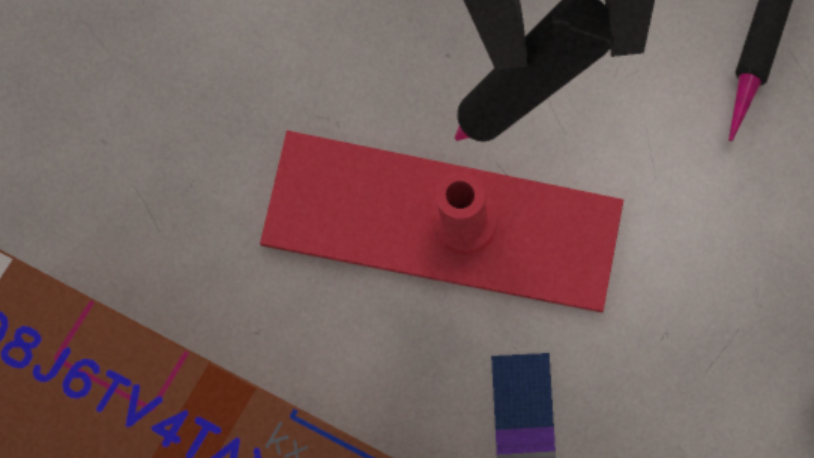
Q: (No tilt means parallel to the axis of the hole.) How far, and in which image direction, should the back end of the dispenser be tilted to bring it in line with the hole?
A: 15° to the left

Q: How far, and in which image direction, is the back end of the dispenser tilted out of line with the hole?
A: 15° to the right

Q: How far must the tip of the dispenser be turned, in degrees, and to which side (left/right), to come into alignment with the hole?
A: 15 degrees, right

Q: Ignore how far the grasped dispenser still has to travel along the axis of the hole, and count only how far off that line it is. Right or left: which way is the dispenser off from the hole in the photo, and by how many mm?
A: Right, 1.4 mm

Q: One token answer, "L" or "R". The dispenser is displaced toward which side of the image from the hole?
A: R

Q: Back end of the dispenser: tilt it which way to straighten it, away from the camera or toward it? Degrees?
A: Away from the camera, 13°
